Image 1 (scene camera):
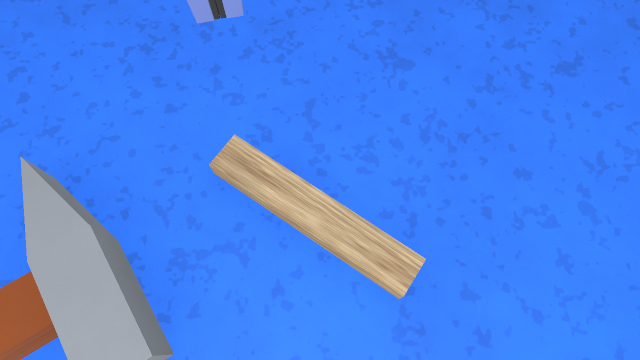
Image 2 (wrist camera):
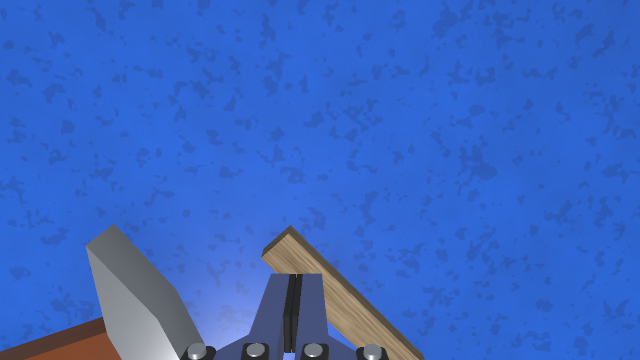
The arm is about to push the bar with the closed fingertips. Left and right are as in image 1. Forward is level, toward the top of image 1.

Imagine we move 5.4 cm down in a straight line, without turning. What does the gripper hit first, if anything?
Nothing
